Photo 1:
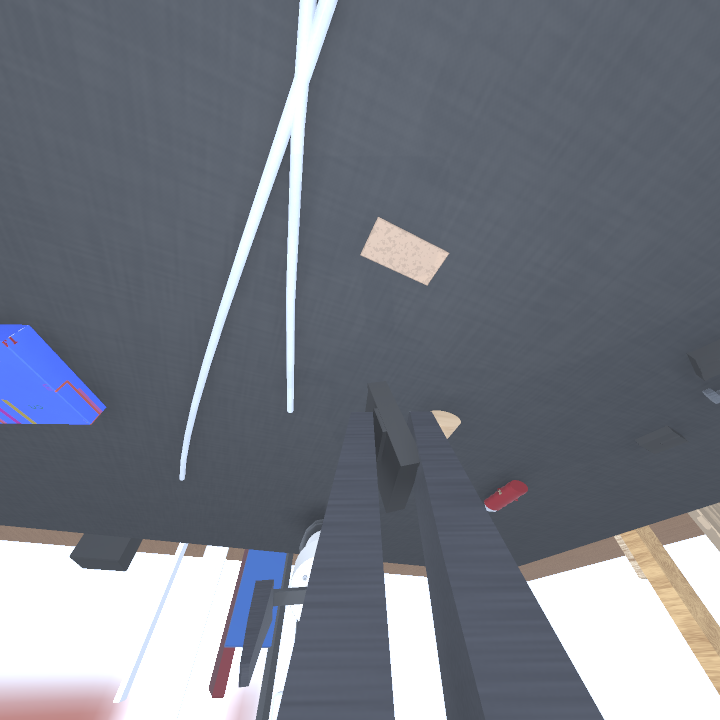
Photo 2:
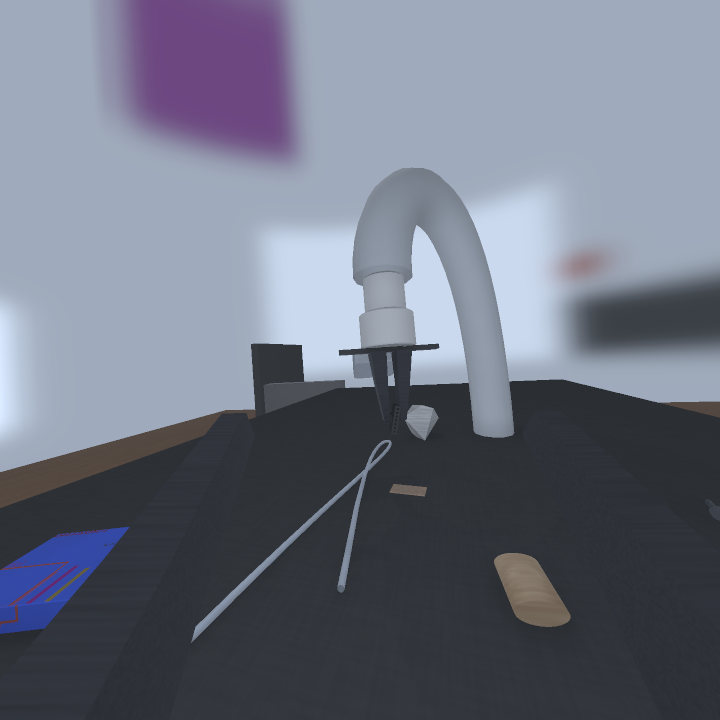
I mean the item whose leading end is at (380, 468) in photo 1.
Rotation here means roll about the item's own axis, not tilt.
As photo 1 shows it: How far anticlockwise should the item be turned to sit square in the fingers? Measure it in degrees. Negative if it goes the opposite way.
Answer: -14
